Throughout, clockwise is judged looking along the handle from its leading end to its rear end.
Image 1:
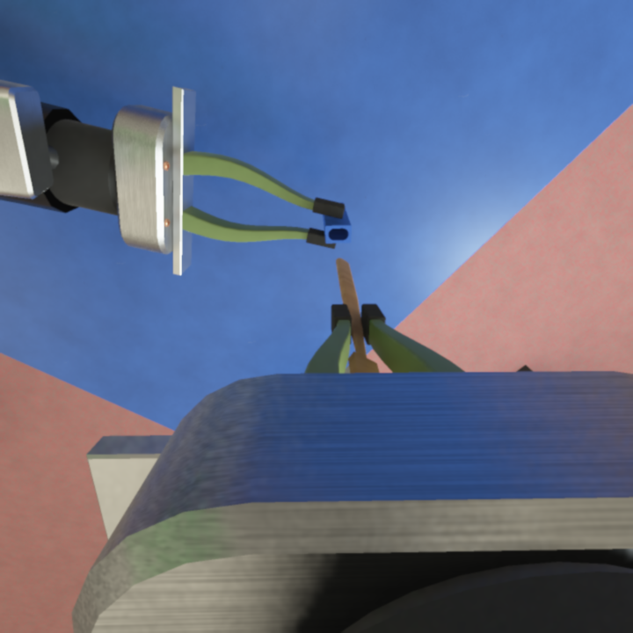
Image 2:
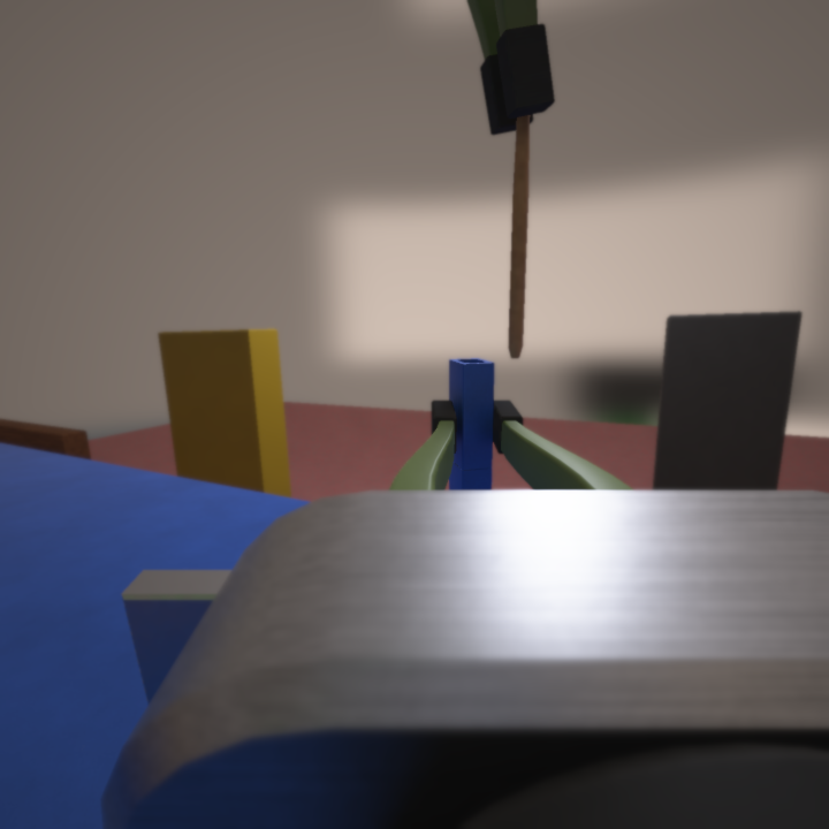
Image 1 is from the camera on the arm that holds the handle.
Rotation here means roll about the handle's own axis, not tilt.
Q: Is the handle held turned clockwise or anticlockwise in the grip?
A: Anticlockwise

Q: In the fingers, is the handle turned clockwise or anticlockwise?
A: Anticlockwise

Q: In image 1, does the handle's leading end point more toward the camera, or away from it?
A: Away
